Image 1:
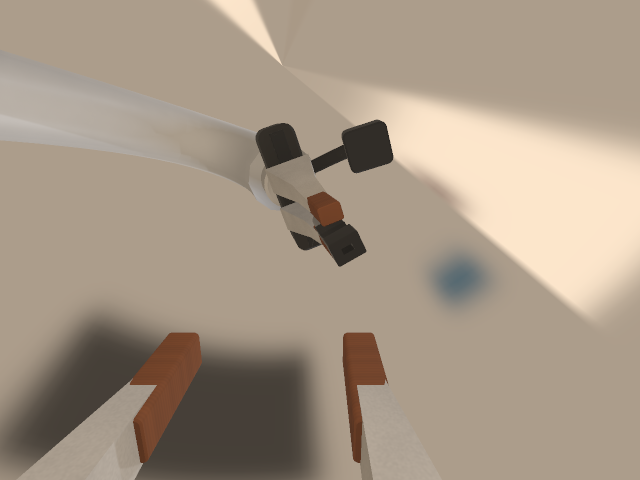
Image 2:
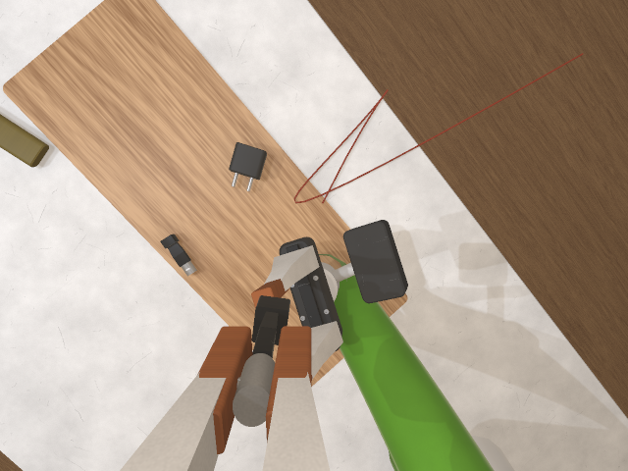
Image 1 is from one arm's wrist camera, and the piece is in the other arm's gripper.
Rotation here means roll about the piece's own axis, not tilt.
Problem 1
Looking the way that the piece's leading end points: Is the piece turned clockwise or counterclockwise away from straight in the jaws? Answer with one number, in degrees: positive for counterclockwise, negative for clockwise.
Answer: -9
